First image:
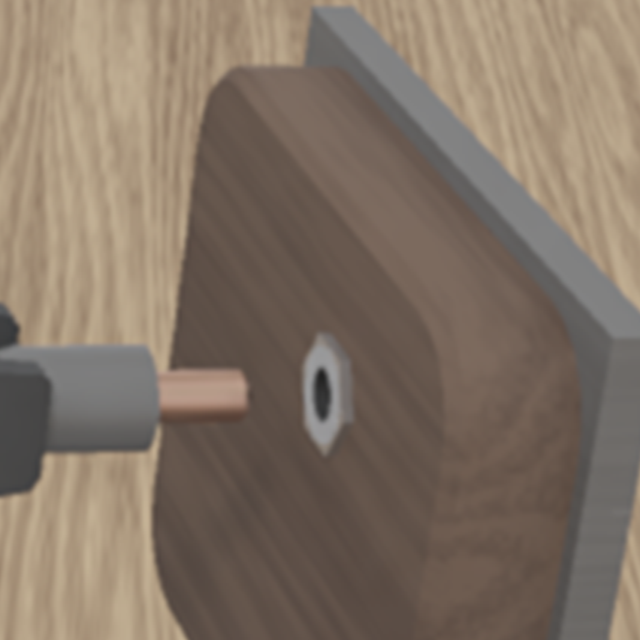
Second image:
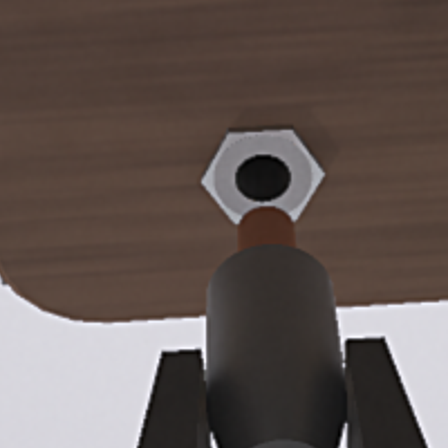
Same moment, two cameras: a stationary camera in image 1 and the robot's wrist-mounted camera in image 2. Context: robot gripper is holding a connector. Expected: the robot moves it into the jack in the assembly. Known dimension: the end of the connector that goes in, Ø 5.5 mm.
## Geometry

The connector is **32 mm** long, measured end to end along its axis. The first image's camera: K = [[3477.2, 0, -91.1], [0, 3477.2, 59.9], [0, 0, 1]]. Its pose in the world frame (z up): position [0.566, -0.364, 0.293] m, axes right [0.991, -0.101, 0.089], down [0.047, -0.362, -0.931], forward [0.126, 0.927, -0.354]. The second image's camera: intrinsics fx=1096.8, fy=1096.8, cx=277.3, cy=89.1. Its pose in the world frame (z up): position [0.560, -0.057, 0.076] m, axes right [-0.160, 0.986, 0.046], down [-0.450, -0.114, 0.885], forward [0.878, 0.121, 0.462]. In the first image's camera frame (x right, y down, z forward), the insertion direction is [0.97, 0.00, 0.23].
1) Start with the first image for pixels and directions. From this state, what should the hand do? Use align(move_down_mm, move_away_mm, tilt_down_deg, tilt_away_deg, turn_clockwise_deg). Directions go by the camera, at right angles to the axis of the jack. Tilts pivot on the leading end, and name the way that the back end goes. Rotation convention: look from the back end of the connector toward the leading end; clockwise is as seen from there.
align(0.0, 0.0, 0, 0, 0)
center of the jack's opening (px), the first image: [322, 394]
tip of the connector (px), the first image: [245, 396]
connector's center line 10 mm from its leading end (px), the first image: [152, 397]
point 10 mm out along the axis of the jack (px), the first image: [230, 396]
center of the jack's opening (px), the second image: [262, 178]
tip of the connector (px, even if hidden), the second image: [265, 224]
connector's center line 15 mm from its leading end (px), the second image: [272, 325]
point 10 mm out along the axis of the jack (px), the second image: [266, 234]
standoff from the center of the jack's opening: 0.84 cm
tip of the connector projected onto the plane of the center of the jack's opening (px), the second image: [262, 178]
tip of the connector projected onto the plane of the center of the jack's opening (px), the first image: [322, 394]
